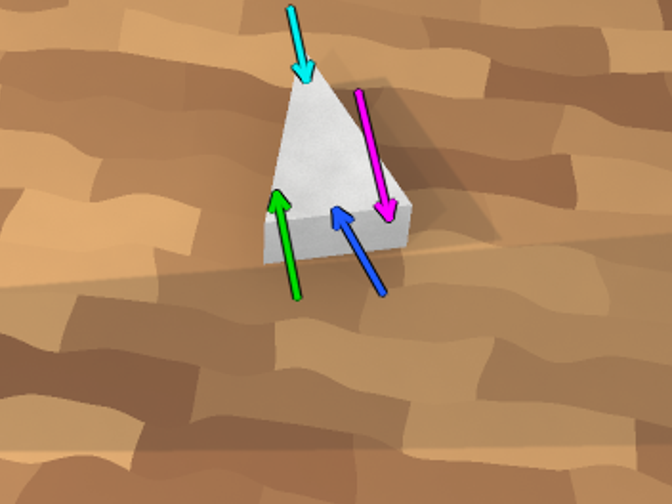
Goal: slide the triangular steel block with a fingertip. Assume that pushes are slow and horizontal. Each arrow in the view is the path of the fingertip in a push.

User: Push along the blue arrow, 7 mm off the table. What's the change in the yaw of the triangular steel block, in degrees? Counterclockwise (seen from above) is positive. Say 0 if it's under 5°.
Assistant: 0
